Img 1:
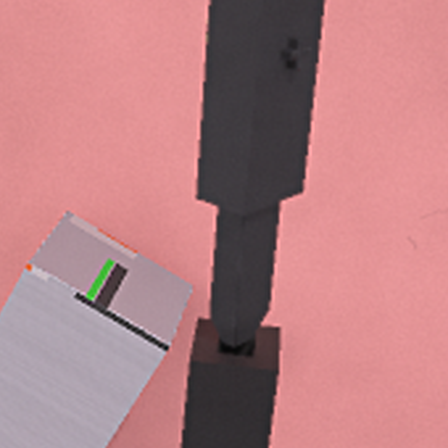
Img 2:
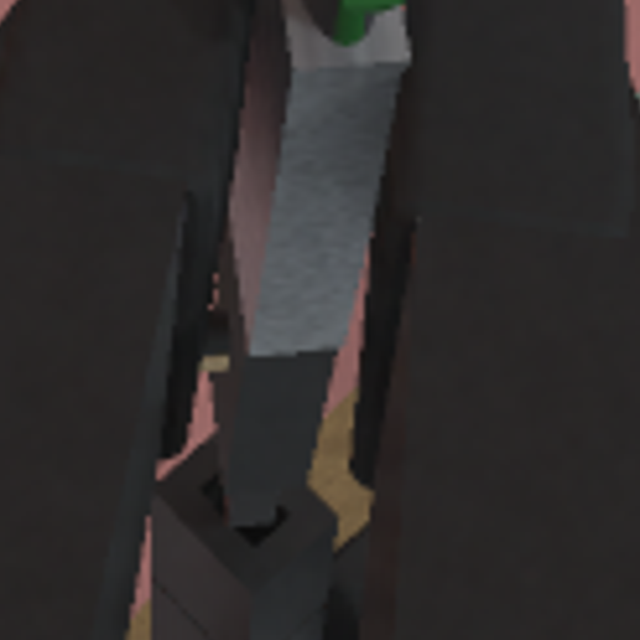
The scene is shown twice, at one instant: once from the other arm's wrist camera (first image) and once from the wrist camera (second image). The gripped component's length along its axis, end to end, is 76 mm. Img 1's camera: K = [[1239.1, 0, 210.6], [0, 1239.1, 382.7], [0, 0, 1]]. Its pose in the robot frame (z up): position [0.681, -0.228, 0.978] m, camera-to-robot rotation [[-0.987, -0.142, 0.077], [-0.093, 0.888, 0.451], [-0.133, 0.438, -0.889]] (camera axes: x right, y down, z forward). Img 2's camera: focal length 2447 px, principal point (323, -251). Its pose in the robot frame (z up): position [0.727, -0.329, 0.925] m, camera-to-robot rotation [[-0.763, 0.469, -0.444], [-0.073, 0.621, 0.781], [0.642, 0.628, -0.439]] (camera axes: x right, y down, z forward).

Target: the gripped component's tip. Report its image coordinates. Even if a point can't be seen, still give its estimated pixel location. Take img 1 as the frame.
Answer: (237, 340)
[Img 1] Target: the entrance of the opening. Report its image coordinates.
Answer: (236, 343)
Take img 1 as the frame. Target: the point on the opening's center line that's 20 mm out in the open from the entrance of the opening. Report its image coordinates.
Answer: (265, 97)
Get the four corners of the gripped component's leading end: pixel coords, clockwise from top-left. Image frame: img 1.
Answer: (221, 341), (239, 333), (252, 338), (234, 347)
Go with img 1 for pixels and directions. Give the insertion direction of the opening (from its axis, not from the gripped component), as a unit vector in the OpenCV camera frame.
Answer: [-0.10, 0.90, 0.42]
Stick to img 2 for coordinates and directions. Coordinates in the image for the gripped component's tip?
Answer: (243, 500)
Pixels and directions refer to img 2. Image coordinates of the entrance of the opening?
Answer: (244, 502)
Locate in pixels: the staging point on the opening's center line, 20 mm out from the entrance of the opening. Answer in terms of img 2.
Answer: (255, 353)
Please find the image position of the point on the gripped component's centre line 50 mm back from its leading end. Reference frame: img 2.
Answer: (310, 109)
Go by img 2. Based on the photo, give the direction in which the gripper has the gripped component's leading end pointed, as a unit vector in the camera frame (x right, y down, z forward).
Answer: [-0.08, 0.59, 0.80]
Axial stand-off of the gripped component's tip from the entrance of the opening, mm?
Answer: 0 mm
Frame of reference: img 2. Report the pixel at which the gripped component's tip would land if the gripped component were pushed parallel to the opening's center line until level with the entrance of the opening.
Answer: (243, 501)
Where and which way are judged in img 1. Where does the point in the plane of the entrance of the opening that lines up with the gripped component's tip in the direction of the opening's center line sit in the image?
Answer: (236, 342)
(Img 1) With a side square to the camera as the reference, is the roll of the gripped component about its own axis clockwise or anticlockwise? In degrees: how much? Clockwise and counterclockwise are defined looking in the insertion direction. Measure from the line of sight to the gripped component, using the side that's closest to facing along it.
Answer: clockwise, 35.9°
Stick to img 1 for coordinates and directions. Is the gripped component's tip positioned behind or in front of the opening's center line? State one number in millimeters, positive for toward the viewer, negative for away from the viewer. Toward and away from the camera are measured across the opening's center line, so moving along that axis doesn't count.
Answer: 0
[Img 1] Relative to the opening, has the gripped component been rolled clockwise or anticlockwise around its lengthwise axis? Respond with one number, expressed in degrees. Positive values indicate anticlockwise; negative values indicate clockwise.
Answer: -35.3
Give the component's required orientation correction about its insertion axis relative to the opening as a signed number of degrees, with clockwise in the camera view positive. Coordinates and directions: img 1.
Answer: -35.3°
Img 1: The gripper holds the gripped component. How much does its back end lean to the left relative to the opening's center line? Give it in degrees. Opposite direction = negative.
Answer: 1.2
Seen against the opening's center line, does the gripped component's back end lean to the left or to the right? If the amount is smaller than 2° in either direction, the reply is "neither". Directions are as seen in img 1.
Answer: neither
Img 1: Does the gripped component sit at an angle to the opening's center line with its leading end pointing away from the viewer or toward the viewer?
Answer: away
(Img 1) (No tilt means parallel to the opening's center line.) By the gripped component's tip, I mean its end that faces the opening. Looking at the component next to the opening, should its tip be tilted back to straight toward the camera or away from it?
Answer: Its tip should be tilted back toward the camera.
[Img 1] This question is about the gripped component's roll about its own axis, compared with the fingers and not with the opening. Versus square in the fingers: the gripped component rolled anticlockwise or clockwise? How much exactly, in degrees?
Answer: anticlockwise, 15.1°
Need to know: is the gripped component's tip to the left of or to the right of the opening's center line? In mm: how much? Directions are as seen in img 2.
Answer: 0 mm
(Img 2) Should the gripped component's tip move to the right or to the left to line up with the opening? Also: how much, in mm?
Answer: 0 mm
